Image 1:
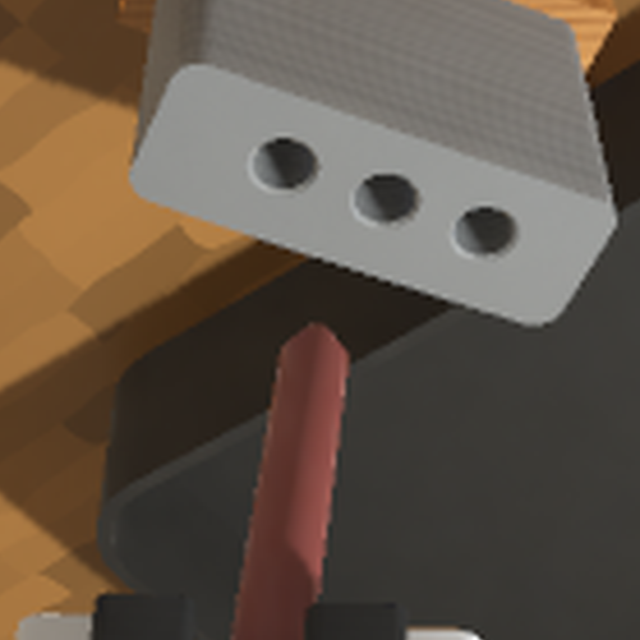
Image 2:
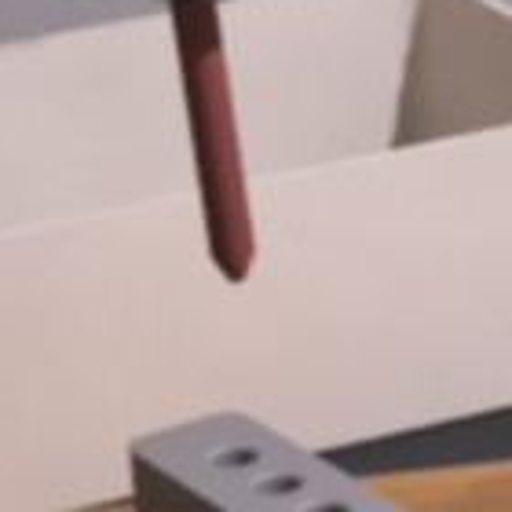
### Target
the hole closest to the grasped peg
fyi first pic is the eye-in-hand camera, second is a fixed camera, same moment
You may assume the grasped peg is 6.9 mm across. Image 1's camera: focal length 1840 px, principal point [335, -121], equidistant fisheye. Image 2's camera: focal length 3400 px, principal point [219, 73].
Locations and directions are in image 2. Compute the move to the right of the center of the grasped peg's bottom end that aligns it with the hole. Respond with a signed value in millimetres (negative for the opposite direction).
-2.9
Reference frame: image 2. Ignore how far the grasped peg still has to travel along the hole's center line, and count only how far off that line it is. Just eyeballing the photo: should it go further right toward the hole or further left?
It should go further left.
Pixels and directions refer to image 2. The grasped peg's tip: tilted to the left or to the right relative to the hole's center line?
Right
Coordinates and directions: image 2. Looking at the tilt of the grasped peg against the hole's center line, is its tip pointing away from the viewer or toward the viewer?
Toward
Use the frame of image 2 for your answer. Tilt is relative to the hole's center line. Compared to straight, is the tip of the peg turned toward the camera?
Yes
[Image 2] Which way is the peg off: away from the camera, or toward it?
toward
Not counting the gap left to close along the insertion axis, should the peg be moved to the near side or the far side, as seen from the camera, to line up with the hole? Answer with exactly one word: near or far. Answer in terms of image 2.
far
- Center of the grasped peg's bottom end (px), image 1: [317, 333]
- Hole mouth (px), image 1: [283, 166]
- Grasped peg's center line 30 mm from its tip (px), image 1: [285, 545]
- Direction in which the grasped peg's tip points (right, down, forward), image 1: [0.09, -0.44, 0.89]
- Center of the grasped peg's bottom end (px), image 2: [237, 280]
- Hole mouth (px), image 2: [232, 456]
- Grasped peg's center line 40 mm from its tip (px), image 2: [195, 17]
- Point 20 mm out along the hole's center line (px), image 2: [221, 332]
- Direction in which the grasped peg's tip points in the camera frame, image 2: [0.15, 0.96, 0.23]
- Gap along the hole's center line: 29.0 mm
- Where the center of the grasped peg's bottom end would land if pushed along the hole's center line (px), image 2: [253, 461]
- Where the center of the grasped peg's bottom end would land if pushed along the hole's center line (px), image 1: [317, 168]
